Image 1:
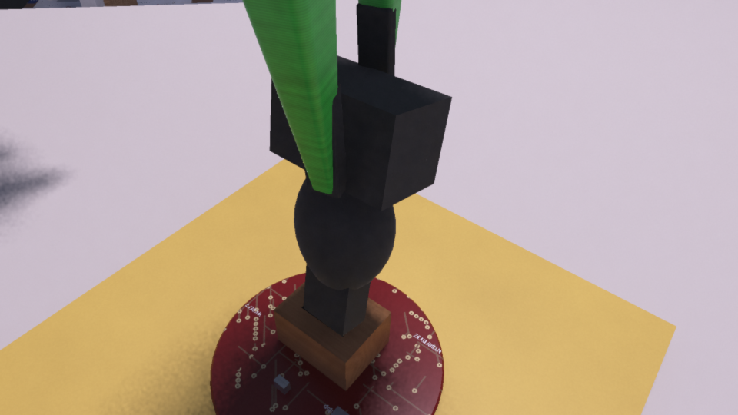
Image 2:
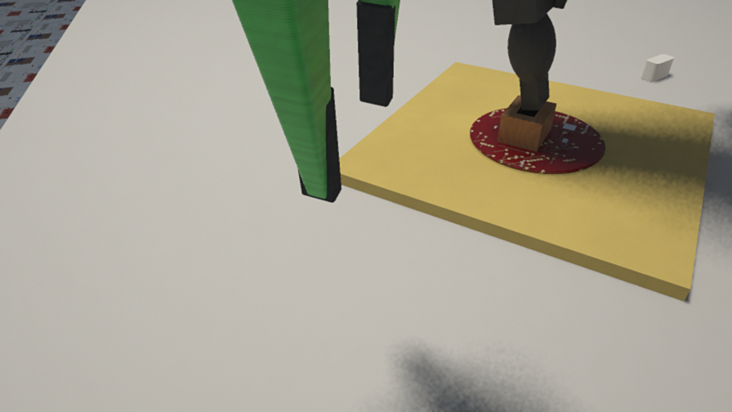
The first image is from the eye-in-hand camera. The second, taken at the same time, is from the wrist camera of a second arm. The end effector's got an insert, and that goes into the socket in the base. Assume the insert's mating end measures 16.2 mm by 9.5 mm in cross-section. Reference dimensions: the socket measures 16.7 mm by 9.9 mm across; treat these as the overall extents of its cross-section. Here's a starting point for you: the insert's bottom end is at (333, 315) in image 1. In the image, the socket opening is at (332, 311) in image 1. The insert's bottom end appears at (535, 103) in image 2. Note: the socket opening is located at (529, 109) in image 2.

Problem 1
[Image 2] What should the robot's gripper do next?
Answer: Swing the insert's top 14° to the right, pivoting on its tip. Turn it 4° anticlockwise, as seen from its top. Shift the insert 2.7 mm to the left and 1.9 mm nearer to the camera. Then push it straight in.

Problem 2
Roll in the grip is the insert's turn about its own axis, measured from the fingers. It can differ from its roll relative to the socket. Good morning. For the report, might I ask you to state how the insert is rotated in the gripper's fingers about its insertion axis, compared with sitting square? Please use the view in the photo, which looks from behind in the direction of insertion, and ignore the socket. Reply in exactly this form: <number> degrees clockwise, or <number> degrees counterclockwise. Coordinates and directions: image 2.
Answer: 21 degrees clockwise

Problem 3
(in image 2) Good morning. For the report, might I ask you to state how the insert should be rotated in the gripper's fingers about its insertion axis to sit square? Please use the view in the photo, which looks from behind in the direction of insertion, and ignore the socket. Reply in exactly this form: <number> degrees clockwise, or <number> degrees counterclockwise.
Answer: 21 degrees counterclockwise

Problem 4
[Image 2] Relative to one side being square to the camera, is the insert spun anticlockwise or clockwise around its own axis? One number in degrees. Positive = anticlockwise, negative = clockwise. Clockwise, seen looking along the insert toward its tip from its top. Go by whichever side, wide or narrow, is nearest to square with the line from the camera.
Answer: -21

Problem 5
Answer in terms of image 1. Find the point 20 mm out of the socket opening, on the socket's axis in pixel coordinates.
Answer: (330, 269)

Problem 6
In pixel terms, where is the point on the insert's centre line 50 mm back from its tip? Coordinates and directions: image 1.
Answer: (350, 165)

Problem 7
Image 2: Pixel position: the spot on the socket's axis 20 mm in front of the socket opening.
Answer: (536, 74)

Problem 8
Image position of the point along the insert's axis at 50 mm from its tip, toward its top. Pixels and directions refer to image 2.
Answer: (529, 10)

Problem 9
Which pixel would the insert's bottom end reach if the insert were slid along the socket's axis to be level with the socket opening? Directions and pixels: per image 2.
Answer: (534, 108)

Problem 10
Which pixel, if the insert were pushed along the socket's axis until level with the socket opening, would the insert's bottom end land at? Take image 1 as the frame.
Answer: (333, 320)
